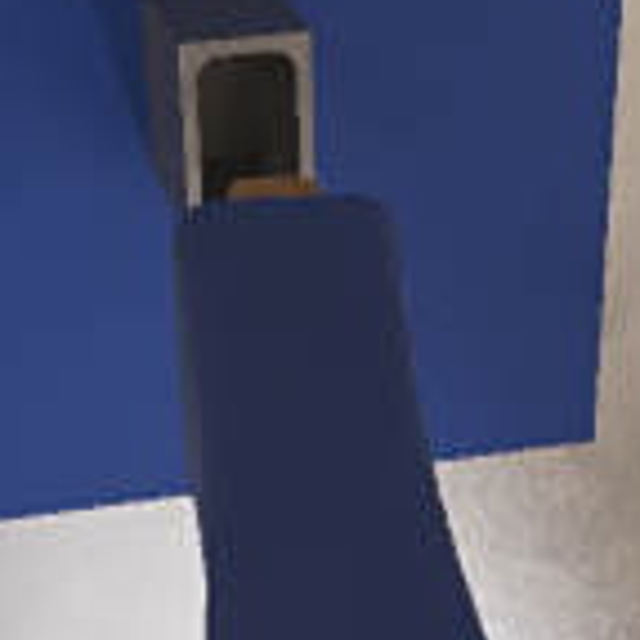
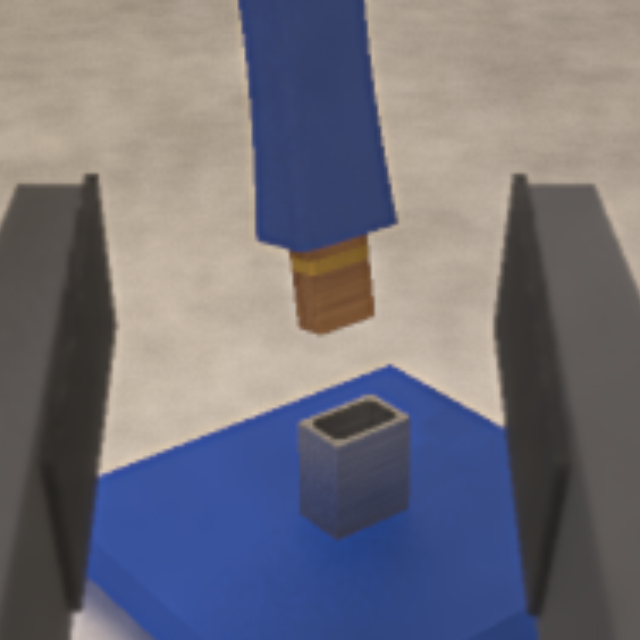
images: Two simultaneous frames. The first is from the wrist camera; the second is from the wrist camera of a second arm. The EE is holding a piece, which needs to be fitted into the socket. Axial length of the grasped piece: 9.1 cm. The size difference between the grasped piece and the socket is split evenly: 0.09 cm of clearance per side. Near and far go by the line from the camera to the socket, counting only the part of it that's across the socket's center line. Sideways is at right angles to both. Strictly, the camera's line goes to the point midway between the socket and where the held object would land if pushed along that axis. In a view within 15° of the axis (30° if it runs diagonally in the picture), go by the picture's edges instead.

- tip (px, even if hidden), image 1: [275, 256]
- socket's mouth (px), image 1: [249, 141]
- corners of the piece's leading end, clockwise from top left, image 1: [228, 180], [317, 176], [320, 328], [236, 332]
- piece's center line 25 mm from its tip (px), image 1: [293, 384]
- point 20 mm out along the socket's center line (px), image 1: [298, 220]
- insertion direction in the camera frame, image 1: [-0.23, -0.60, 0.77]
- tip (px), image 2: [337, 322]
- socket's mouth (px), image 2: [354, 419]
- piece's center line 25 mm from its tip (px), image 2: [323, 195]
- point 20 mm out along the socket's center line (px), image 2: [354, 328]
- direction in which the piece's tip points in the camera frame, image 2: [0.12, 0.95, 0.28]
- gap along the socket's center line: 21.1 mm
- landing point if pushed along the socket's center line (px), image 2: [337, 418]
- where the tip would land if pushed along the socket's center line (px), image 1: [225, 170]
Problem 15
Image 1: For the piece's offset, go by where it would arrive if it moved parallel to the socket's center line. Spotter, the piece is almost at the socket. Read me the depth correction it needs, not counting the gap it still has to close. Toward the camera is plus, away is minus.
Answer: +1.1 mm
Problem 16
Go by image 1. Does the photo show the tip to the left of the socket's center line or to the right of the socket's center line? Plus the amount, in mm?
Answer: left, 3.2 mm
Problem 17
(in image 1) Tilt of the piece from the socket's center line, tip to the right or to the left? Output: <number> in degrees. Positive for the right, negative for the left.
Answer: +8
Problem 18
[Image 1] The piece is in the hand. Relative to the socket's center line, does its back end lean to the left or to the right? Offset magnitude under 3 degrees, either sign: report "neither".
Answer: left
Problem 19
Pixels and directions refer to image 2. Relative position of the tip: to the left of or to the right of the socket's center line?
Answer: left
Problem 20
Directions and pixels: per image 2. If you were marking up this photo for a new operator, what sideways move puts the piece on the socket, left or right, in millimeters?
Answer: Right, 3.4 mm
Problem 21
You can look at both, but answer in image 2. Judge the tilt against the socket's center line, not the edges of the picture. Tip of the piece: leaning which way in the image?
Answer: Right
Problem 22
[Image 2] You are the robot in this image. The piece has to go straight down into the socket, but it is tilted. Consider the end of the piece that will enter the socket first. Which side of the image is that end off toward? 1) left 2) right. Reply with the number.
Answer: 2
